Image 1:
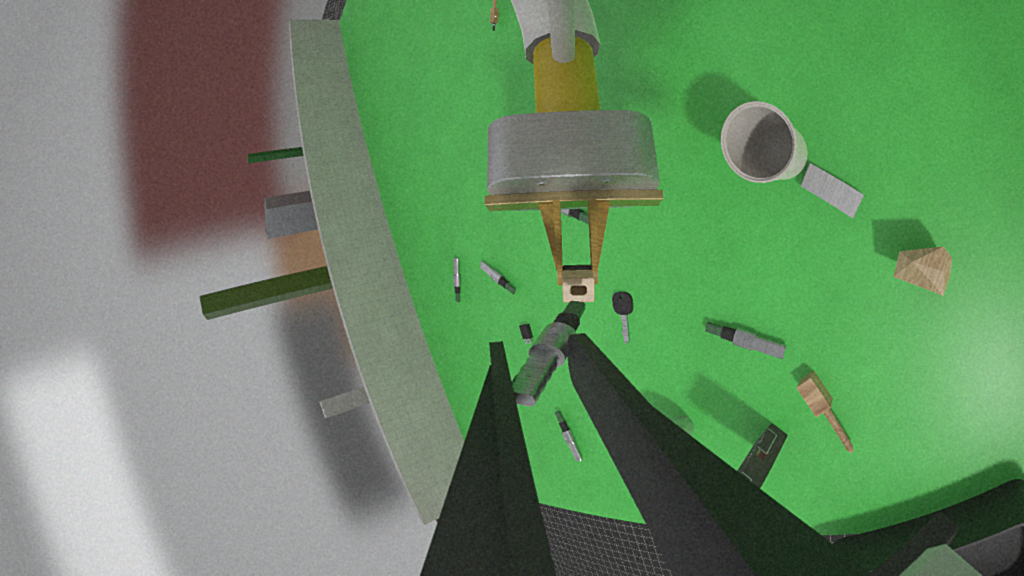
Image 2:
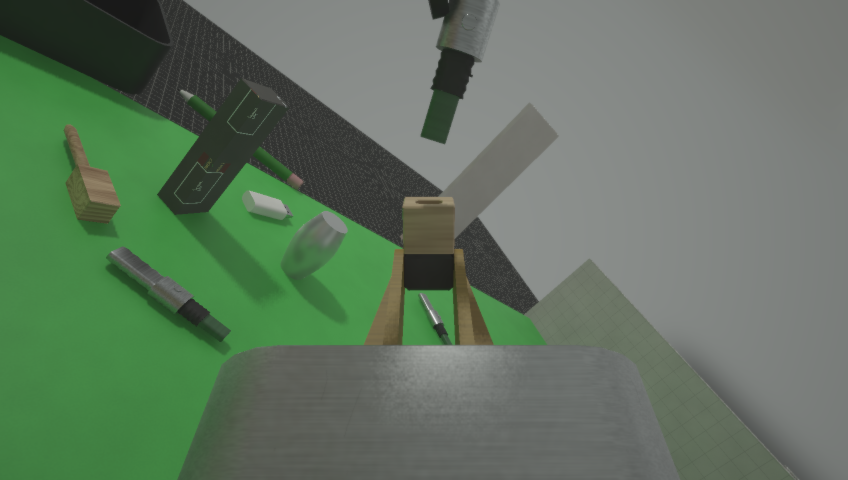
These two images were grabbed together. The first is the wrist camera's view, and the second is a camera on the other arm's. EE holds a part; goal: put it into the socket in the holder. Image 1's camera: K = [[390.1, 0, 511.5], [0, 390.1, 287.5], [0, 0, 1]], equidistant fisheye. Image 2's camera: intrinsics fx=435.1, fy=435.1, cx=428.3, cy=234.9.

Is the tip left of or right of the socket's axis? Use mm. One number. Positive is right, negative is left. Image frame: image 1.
-1.2
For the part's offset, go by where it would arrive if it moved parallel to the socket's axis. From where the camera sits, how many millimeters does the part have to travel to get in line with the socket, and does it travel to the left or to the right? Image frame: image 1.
1.2 mm, to the right
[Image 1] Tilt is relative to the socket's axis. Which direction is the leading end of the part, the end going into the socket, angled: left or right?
right
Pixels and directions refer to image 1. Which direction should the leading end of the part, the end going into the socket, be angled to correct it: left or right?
left
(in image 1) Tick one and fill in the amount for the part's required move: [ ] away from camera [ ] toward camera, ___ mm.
Toward camera, 0.9 mm
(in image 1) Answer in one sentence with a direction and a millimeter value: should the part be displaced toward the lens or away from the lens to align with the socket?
It should be displaced 0.9 mm toward the lens.
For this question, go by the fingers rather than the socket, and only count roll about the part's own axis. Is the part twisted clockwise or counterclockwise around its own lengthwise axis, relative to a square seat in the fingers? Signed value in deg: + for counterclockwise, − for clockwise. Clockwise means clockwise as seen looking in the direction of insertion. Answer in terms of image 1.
3.6
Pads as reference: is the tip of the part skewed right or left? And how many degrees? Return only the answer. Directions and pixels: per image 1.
Right, 30.1 degrees
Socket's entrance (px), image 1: [578, 290]
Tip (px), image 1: [577, 305]
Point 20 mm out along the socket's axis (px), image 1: [580, 304]
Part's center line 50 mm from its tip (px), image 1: [538, 368]
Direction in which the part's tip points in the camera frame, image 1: [0.41, -0.41, 0.82]
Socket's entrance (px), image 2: [428, 201]
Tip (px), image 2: [432, 140]
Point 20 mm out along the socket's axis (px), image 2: [428, 137]
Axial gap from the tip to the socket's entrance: 18.9 mm
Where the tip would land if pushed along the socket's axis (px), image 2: [432, 200]
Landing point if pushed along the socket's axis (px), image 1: [576, 292]
